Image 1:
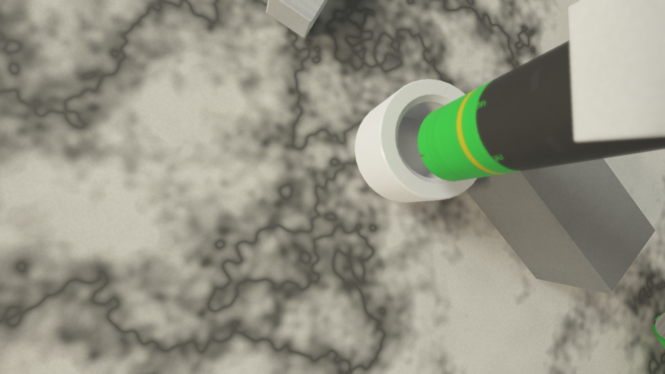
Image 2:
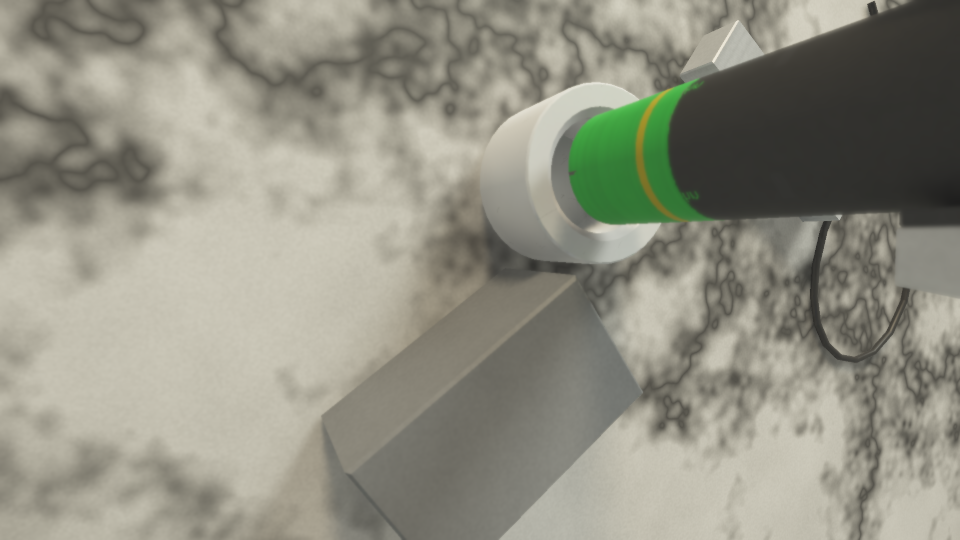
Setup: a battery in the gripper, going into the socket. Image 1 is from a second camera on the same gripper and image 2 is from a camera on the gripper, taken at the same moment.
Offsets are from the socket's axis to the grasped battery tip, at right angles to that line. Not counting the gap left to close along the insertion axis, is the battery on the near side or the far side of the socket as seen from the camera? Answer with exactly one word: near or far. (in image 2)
near
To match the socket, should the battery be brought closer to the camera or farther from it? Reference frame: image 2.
Farther
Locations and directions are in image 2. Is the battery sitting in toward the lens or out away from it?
in
